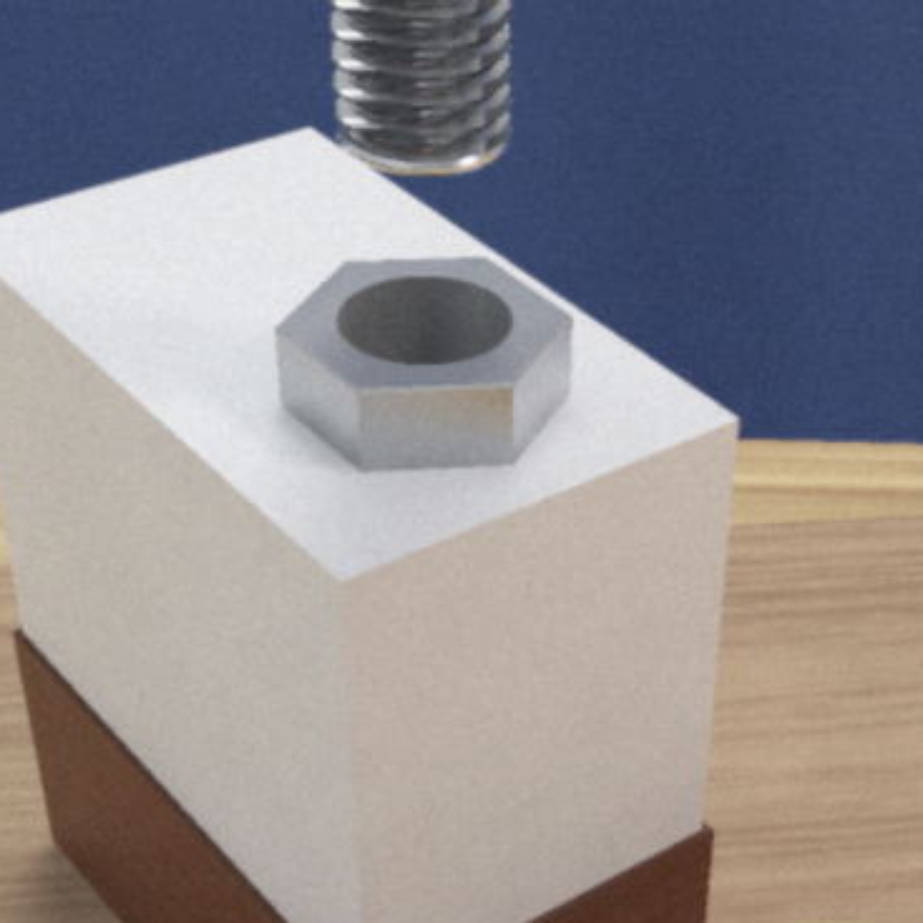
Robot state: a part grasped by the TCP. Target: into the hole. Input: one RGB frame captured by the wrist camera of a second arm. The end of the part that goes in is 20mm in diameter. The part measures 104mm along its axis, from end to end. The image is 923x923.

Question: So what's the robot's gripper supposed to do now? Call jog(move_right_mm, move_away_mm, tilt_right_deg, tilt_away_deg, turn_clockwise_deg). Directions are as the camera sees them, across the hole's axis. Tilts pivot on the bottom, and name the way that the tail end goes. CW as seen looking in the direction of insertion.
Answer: jog(-0.4, 0.0, 0, 0, 0)
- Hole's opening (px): (425, 319)
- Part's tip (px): (424, 139)
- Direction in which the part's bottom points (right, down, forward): [-0.04, 0.75, 0.66]
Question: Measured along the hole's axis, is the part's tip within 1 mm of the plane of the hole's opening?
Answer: No
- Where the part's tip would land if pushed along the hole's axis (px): (428, 319)
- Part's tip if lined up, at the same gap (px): (420, 139)
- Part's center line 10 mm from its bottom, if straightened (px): (422, 52)
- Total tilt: 0°
